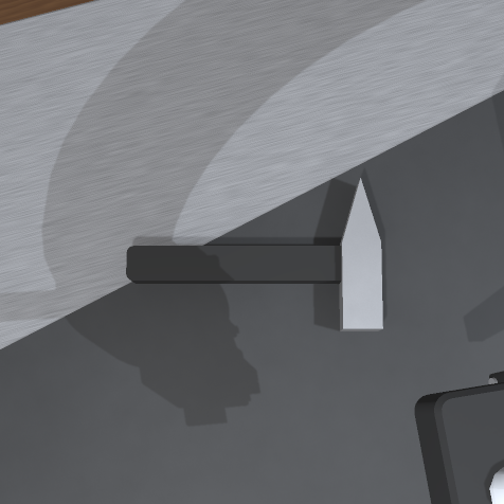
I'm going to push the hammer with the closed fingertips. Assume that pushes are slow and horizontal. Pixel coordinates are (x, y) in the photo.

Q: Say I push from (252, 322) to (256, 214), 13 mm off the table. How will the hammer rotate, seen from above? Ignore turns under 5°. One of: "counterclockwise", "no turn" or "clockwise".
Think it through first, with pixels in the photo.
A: In the photo, it goes mostly up.
The center of mass is at (349, 269).
The push's line passes left of the center of mass.
Pushing up, left of the center of mass, turns it clockwise.
Answer: clockwise
